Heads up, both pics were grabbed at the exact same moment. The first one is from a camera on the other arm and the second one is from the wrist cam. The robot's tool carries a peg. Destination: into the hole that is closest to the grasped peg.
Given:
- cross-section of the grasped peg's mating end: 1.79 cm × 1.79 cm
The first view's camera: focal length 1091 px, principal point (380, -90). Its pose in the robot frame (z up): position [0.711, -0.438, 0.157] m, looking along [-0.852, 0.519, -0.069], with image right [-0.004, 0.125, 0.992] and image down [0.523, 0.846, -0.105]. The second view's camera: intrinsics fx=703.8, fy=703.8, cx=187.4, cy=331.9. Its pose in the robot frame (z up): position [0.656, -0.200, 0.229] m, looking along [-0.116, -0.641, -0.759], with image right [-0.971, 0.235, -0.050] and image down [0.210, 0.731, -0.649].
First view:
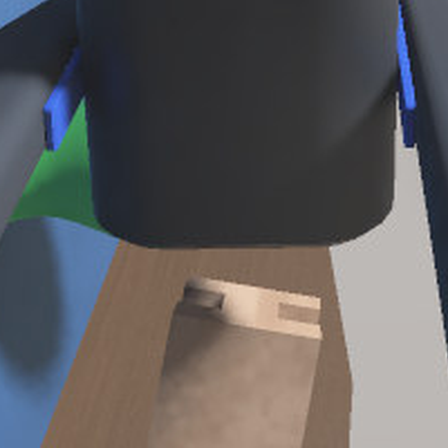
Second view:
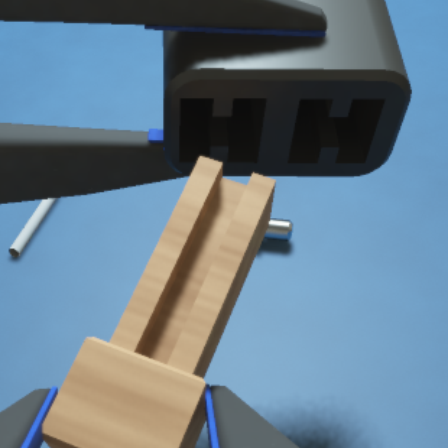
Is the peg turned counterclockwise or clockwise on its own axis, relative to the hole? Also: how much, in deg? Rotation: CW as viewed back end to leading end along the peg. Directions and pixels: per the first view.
1° counterclockwise

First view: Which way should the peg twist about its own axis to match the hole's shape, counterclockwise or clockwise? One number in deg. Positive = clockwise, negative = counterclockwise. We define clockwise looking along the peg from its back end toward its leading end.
1

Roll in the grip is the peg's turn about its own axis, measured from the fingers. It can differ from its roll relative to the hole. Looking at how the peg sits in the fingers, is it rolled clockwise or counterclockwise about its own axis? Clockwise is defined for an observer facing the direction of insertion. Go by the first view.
Counterclockwise

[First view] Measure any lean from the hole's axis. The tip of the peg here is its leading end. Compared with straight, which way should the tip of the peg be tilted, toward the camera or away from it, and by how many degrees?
Toward the camera, 23°

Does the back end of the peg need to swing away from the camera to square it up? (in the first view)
Yes

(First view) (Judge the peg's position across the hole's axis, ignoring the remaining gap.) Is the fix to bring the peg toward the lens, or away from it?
Toward the lens, 2.7 mm.
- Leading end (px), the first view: (251, 305)
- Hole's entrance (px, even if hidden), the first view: (247, 184)
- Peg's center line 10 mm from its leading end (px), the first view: (236, 385)
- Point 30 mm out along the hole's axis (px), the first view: (253, 386)
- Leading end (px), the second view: (236, 190)
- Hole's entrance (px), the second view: (220, 132)
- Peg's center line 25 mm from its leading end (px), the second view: (195, 280)
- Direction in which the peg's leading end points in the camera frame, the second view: [0.38, -0.86, 0.35]
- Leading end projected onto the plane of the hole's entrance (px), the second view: (231, 132)
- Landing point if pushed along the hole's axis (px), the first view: (247, 171)

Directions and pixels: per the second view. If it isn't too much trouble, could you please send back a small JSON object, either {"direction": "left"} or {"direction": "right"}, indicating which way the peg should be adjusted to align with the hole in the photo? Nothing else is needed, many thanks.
{"direction": "left"}
